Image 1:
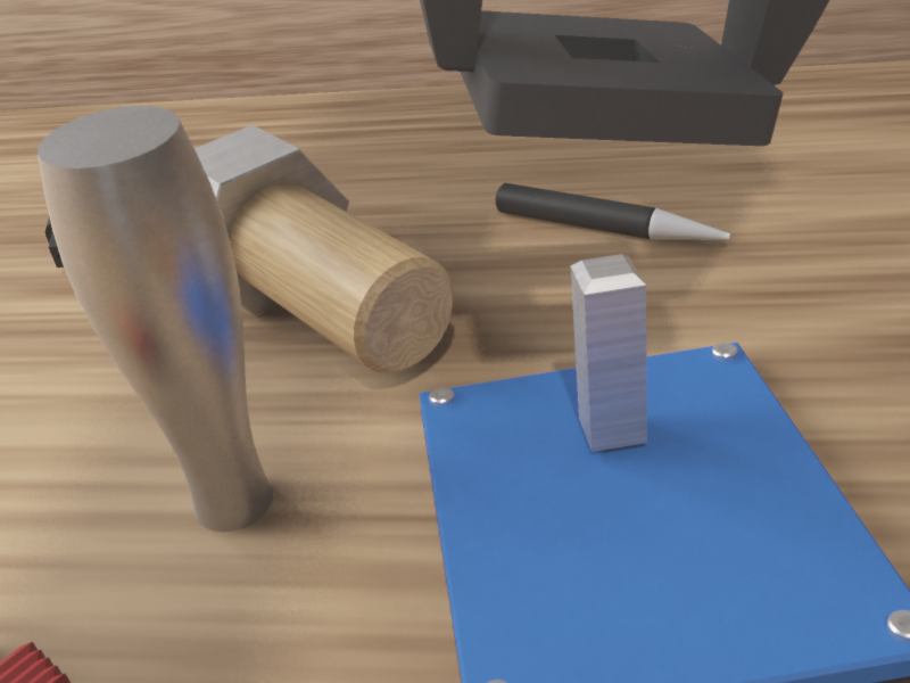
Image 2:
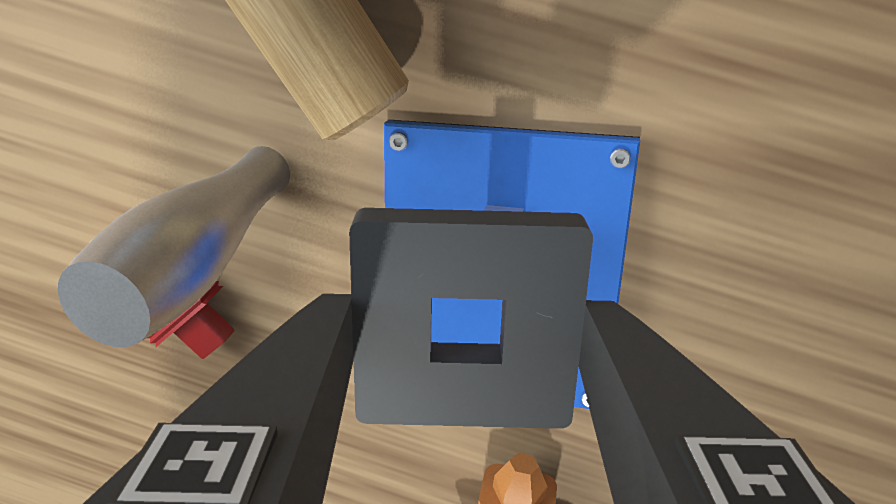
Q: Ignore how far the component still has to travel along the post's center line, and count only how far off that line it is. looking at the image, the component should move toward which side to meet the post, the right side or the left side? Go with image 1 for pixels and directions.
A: the right side
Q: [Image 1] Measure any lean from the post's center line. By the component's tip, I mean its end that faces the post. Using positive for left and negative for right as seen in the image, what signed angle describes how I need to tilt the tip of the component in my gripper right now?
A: -10.9°
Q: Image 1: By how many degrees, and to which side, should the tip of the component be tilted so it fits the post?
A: 10.9° to the right
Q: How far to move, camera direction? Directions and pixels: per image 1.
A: 5.9 mm toward the camera.
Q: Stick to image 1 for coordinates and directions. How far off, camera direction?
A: 5.9 mm too far from the camera.
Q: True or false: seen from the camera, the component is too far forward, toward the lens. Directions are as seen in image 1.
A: False
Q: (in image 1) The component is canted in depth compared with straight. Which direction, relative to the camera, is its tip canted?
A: Toward the camera
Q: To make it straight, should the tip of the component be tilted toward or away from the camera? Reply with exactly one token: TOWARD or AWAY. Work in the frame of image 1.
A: AWAY
